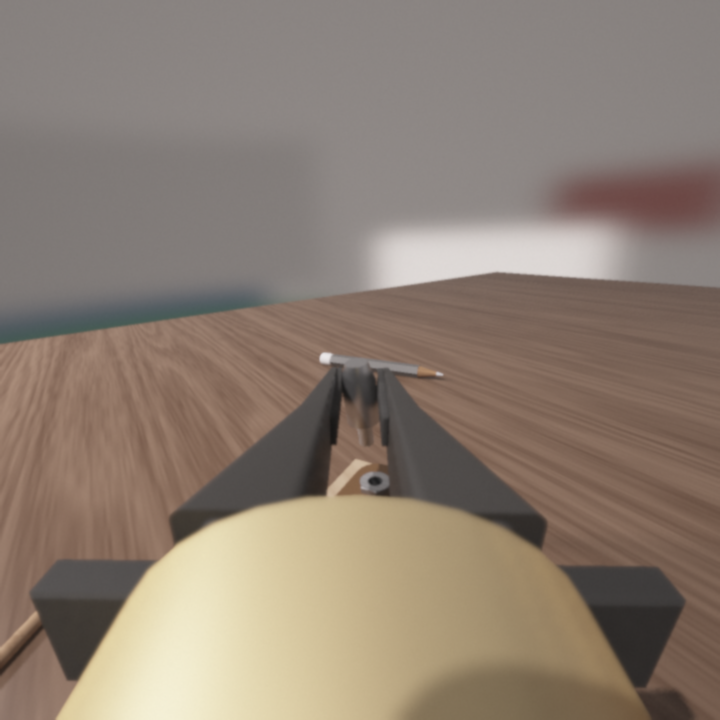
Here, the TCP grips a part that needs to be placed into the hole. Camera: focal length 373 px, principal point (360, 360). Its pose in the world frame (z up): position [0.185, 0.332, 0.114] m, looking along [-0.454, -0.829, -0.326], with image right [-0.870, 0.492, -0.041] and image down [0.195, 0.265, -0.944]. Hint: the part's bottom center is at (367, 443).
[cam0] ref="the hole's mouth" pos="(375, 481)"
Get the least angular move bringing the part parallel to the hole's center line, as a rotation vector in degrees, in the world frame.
[2, -6, 0]

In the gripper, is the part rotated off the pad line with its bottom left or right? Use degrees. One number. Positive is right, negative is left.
+7

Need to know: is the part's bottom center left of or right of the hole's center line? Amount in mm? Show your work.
Bottom at (367, 443), hole at (375, 481)
Gap along the axis ≈ 15.9 mm
Pushed straight in, it lands at (368, 479)
Its miss has a component of 6.6 px left
Scale that way ≈ 2.57 px/mm
Offset = 6.6 / 2.57 = 2.6 mm
Answer: left, 2.6 mm

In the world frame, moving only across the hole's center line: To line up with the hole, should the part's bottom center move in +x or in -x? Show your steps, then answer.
Move right ≈ 2.6 mm, along [-0.87, 0.50, 0.00]
Move away from the camera ≈ -1.1 mm, along [-0.50, -0.87, 0.00]
x: 2.6 × -0.87 + -1.1 × -0.5 = -1.7 mm
Answer: -x

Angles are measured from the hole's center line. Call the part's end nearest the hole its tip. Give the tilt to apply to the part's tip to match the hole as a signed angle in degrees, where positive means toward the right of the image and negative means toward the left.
-4°

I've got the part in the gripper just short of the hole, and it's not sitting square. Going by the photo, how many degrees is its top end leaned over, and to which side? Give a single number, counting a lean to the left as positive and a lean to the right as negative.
4°

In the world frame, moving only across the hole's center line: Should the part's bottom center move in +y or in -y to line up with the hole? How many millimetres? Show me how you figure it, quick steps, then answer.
Move right ≈ 2.6 mm, along [-0.87, 0.50, 0.00]
Move away from the camera ≈ -1.1 mm, along [-0.50, -0.87, 0.00]
y: 2.6 × 0.5 + -1.1 × -0.87 = 2.3 mm
Answer: +y, 2.3 mm

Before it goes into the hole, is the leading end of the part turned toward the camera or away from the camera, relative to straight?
away

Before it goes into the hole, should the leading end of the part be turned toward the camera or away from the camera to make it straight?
toward
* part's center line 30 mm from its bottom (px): (357, 373)
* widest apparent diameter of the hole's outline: 15 px
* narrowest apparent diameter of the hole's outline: 10 px
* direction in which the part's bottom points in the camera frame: [0.12, 0.91, 0.40]
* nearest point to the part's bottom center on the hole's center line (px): (373, 445)
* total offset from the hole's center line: 2.8 mm
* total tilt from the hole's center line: 7°
